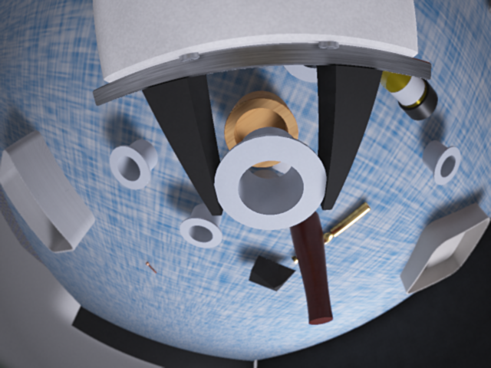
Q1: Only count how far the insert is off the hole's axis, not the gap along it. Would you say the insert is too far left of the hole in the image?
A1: No
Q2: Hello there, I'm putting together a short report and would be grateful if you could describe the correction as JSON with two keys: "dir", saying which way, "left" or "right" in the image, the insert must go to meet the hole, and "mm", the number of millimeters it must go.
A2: {"dir": "left", "mm": 3.4}
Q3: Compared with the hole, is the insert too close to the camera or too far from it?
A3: Too far
